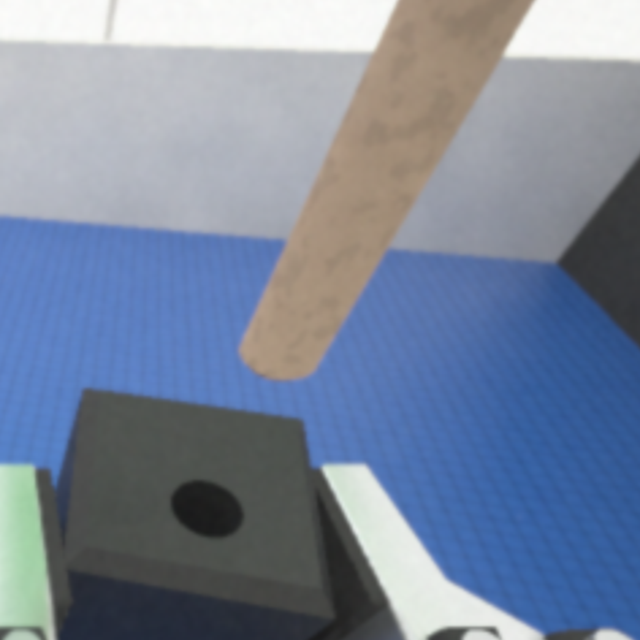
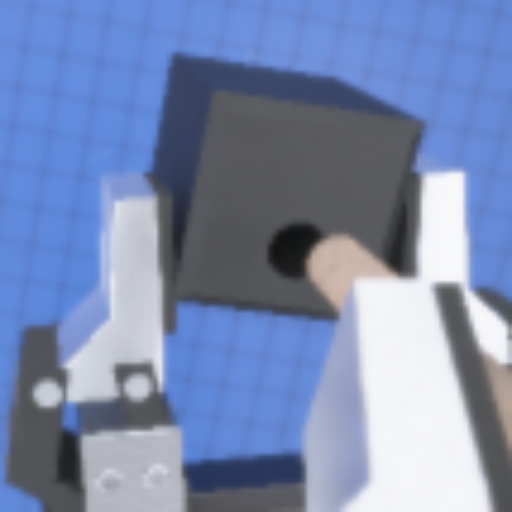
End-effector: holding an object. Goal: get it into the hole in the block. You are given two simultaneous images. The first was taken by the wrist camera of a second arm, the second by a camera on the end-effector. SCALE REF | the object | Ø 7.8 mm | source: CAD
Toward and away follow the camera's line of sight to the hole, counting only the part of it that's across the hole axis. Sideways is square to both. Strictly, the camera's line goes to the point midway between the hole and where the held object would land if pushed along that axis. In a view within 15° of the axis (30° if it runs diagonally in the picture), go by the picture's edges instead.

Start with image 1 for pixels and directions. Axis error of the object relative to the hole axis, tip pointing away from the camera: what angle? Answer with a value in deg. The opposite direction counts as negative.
-2
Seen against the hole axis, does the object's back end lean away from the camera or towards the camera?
Away
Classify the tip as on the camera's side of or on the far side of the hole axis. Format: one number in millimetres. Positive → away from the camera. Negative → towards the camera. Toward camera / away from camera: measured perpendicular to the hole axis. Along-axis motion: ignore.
+3.7
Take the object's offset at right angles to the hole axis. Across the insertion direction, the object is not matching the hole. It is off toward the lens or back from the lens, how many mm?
Back from the lens, 3.7 mm.
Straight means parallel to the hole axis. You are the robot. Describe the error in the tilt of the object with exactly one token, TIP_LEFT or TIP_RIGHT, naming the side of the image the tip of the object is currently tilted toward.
TIP_RIGHT
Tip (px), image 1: (273, 363)
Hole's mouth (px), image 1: (206, 508)
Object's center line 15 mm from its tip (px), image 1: (346, 224)
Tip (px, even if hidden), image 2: (334, 262)
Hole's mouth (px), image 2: (297, 250)
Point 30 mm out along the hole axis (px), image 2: (349, 314)
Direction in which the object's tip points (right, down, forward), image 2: [-0.01, -0.36, 0.93]
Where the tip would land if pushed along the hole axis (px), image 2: (299, 223)
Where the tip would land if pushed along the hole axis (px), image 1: (200, 481)
